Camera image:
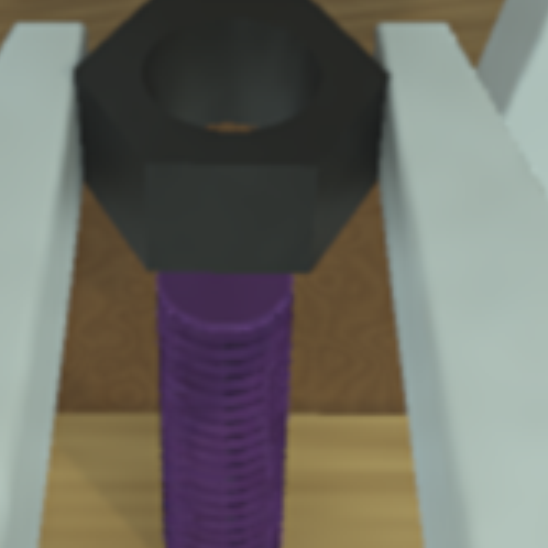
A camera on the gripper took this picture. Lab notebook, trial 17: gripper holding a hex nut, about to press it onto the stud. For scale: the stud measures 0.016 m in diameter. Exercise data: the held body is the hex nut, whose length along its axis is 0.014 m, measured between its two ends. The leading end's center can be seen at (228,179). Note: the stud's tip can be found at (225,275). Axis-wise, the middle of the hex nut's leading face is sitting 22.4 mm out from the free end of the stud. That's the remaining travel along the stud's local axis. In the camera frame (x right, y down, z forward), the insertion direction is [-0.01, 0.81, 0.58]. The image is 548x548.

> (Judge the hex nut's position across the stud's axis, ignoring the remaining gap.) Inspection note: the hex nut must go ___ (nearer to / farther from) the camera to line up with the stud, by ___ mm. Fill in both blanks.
Farther from, 9.0 mm
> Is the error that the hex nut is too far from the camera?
No
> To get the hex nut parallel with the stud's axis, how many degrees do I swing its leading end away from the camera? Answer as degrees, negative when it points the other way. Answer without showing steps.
-1
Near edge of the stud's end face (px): (224,324)
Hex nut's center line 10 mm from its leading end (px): (231,101)
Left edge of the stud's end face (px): (160,275)
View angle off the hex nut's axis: 47°
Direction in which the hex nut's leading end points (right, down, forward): [-0.02, 0.80, 0.60]
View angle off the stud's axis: 45°
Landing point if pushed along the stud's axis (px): (227,336)
